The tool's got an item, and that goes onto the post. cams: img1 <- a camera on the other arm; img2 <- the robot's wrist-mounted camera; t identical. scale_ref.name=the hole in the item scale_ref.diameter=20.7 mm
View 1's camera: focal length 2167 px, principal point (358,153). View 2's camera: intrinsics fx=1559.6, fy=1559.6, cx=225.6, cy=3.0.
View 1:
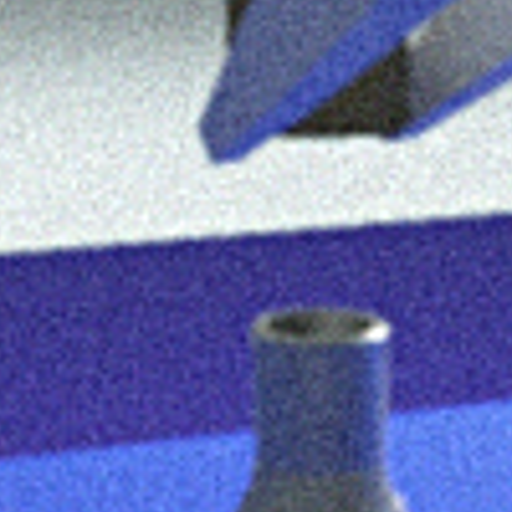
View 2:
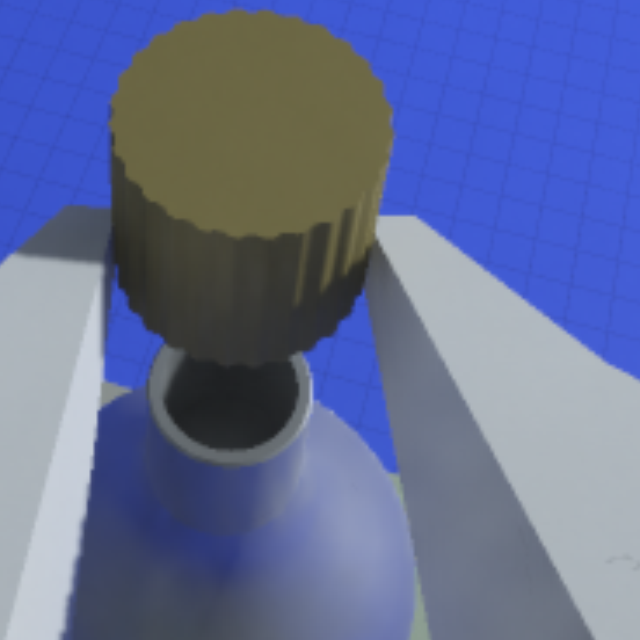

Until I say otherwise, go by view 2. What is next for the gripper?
It's lined up and straight, so slide it straight on.
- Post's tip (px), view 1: (319,324)
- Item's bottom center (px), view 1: (318,125)
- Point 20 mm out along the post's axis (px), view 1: (318,192)
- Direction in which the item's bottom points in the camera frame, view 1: [0.00, 0.98, 0.18]
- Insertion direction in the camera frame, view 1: [0.00, 0.98, 0.18]
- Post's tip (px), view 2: (230,386)
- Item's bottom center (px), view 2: (240,251)
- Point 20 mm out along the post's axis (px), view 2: (237,299)
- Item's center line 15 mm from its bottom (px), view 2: (247,168)
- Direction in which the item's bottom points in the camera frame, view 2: [-0.04, 0.66, 0.75]
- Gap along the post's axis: 30.0 mm
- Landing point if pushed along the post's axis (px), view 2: (228,387)
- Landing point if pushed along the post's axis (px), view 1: (318,324)
